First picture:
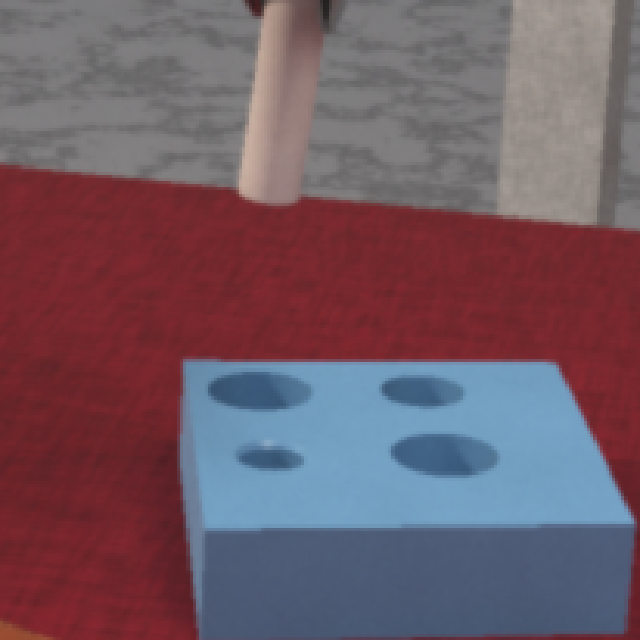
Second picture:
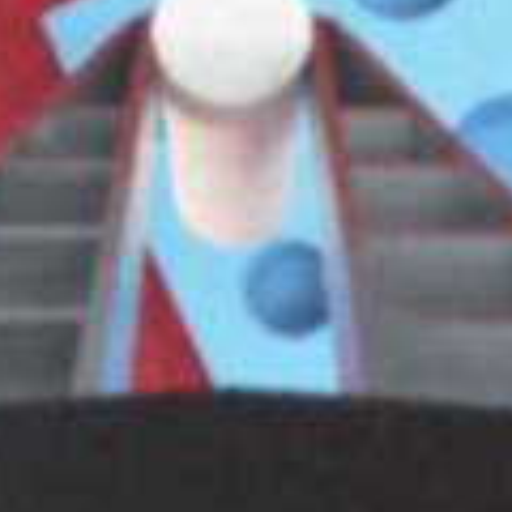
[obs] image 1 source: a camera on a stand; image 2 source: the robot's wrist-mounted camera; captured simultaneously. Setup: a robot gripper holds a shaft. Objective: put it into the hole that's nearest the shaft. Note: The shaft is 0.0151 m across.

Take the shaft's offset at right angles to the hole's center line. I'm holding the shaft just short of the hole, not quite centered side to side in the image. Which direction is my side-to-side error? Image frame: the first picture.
Leftward.
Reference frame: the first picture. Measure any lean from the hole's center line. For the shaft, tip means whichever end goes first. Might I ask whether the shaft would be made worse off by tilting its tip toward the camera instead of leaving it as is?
No
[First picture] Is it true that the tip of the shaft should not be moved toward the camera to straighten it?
No
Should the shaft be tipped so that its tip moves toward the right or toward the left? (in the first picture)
Its tip should move toward the right.
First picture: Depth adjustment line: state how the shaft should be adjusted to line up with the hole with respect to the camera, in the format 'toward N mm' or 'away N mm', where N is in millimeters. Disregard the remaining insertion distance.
away 1.1 mm
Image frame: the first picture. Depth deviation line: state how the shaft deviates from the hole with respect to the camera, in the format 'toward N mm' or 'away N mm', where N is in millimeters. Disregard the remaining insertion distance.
toward 1.1 mm
